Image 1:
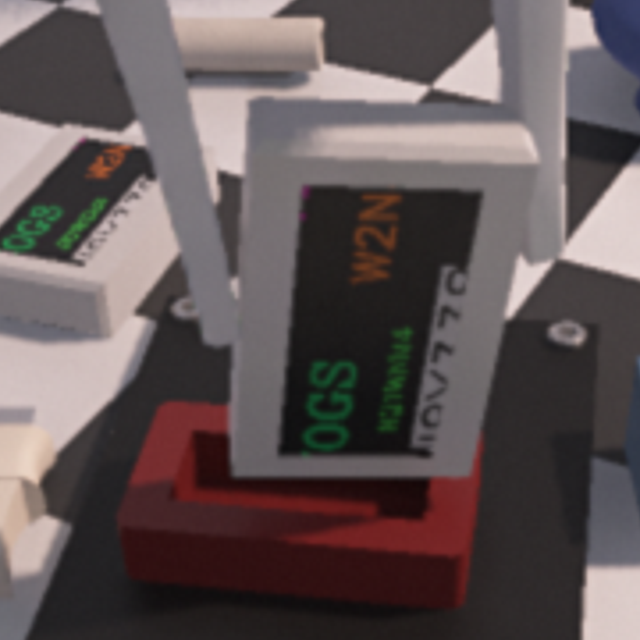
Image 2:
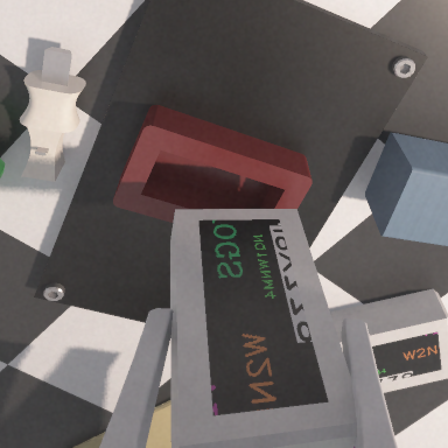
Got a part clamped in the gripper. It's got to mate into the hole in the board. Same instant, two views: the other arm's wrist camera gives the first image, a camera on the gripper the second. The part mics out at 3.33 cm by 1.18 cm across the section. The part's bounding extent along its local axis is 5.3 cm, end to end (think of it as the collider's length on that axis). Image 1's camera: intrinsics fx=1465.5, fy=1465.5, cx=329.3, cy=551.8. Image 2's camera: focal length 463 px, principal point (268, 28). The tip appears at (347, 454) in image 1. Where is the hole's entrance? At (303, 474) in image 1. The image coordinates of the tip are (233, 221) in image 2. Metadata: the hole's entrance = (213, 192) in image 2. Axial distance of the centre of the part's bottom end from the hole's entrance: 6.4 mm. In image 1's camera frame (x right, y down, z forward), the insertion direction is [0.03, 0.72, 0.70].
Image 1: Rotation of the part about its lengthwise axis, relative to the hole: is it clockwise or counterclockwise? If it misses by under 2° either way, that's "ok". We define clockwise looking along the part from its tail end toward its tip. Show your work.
Across its tip, its midline runs from (239, 453) to (452, 455)
Matched to the hole, that would run from (242, 435) to (453, 473)
So it's rolled about 14° counterclockwise
Answer: Counterclockwise
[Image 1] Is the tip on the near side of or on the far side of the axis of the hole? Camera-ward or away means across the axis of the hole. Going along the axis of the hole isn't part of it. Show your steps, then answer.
Image 1: tip at (347, 454), hole at (303, 474)
Image 2: tip at (233, 221), hole at (213, 192)
Let g be the gap along the axis, d the offset away from image 1's camera, and s the offset to the right in image 1
s ≈ 6.4 mm
In image 1 it looks 2.4 mm out along the axis: 0.75 g + 0.66 d - 0.01 s = 2.4
In image 2 it looks 7.6 mm out along the axis: 0.65 g - 0.75 d + 0.13 s = 7.6
Solving: g = 6.4 mm, d = -3.5 mm
Answer: Near side
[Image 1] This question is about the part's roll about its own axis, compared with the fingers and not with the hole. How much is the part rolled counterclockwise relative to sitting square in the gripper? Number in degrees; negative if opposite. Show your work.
Across its tip, its midline runs from (239, 453) to (452, 455)
Square in the fingers, that would run from (241, 464) to (449, 444)
So it's rolled about 9° clockwise
Answer: -9
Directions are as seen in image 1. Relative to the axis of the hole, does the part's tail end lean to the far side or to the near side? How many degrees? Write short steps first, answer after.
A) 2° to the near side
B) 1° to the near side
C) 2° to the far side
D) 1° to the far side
If it were straight, the part would be seen about 50° from end-on
It's seen about 48° from end-on
Its tail end leans 50 - 48 = 2° to the near side, so its tip points to the far side
Answer: A
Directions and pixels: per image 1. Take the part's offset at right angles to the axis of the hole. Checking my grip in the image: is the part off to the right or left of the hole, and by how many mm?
Right, 6.4 mm
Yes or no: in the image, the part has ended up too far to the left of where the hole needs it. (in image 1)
No
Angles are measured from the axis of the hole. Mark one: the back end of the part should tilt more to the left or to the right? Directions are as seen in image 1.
left
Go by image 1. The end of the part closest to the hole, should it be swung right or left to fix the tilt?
It should be swung right.
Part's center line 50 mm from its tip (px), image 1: (390, 143)
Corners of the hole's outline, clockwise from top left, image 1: (192, 429), (436, 449), (424, 521), (167, 499)
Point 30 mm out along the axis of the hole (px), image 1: (293, 303)
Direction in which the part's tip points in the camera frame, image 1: [-0.09, 0.68, 0.72]
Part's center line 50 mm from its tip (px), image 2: (268, 441)
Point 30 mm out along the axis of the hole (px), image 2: (210, 284)
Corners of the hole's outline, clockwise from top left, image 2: (160, 150), (285, 189), (262, 230), (140, 194)
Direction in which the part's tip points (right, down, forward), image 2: [-0.19, -0.42, 0.89]
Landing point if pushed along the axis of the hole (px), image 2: (233, 204)
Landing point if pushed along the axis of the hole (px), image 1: (348, 487)
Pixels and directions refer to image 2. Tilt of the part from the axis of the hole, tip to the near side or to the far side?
Near side
